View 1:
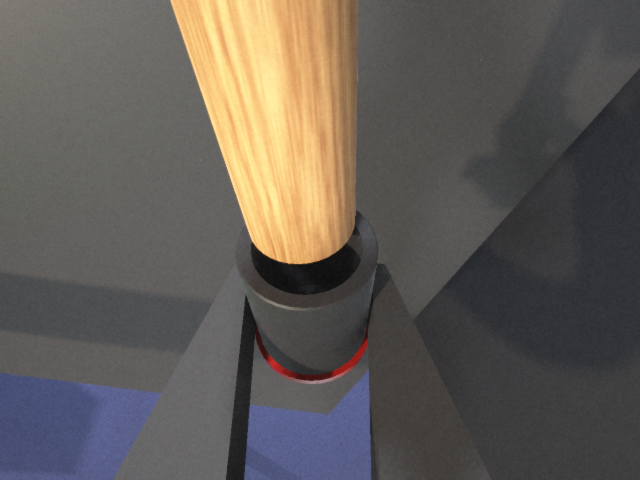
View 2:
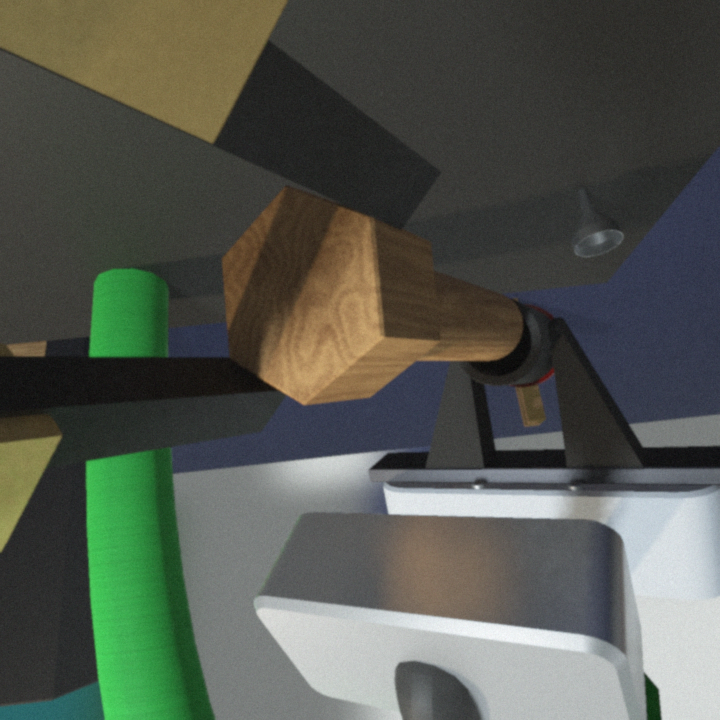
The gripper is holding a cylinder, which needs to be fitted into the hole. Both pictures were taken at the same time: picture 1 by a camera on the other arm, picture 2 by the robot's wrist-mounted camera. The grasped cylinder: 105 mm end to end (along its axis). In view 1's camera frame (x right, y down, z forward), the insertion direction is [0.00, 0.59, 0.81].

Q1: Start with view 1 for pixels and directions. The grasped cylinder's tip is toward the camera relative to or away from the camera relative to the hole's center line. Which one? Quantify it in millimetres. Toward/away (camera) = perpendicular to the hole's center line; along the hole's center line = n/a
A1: 5 mm away
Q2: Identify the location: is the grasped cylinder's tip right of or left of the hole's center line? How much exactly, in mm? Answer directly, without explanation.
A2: 1 mm left
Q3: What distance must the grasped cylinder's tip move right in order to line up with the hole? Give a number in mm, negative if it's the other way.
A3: 1
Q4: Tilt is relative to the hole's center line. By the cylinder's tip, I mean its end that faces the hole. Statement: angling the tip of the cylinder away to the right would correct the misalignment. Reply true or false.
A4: false
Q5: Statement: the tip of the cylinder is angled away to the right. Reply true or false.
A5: true
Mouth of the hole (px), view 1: (307, 245)
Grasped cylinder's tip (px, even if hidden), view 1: (302, 225)
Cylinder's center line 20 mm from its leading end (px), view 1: (291, 153)
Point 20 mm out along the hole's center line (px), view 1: (301, 175)
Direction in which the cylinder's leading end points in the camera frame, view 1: [0.04, 0.58, 0.81]
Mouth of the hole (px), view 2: (495, 341)
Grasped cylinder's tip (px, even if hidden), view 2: (490, 326)
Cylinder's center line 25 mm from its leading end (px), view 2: (463, 322)
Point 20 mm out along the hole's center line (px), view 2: (477, 338)
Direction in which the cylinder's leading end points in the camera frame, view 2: [0.52, 0.00, 0.85]
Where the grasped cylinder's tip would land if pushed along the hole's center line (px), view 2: (490, 326)
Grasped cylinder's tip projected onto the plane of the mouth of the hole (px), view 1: (302, 226)
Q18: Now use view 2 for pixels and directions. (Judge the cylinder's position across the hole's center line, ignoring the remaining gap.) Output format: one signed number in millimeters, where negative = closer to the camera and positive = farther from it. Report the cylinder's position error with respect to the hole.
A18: 3
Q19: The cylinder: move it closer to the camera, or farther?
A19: Closer
